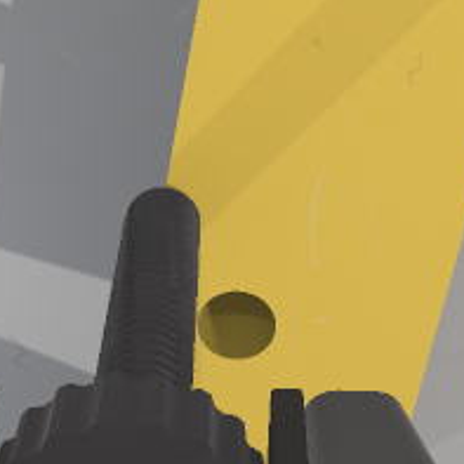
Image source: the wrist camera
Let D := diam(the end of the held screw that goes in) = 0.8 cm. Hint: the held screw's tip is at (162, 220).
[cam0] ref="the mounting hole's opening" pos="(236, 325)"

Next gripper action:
Swing the held screw's tail end 2° left and 3° away from the camera, pivoting on its tip. Move the held screw 9.1 mm right and 11.8 mm away from the camera. Then push it straight in.
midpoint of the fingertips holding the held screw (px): (131, 447)
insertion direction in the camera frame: [0.01, -0.39, 0.92]
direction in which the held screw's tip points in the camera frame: [-0.04, -0.35, 0.94]
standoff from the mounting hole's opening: 0.4 mm
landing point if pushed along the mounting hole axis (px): (163, 218)
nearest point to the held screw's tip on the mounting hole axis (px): (236, 327)
